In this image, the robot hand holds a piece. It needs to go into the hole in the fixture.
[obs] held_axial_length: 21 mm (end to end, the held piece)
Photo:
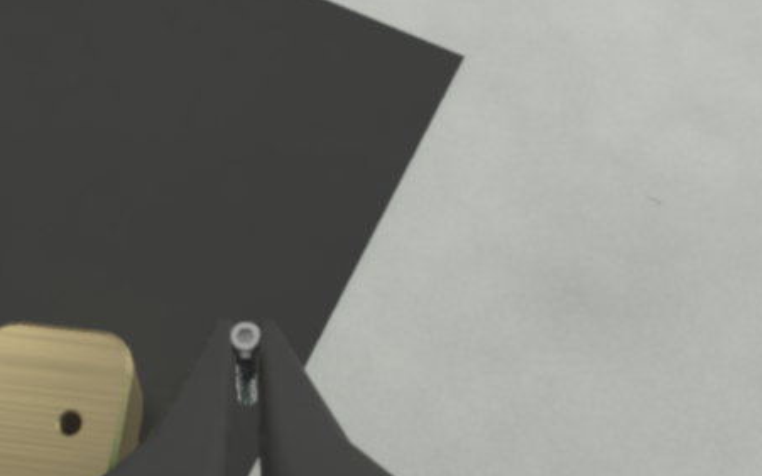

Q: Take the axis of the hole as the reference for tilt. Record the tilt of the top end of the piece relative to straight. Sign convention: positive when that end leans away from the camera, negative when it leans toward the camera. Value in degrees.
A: 6.0°

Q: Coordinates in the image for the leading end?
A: (247, 397)

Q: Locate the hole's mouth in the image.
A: (70, 422)

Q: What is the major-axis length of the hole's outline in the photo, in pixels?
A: 24

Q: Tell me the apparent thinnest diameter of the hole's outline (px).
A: 21

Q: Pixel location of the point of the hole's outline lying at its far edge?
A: (68, 411)

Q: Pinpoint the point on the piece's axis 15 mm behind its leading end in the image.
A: (245, 354)

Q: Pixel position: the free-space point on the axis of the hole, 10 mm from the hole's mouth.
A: (60, 403)

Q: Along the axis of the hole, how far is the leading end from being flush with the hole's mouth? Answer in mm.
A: 5.0 mm

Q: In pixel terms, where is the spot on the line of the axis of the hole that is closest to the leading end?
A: (65, 413)

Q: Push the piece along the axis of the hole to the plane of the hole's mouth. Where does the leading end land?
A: (247, 406)

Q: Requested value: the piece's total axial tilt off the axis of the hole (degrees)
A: 6.1
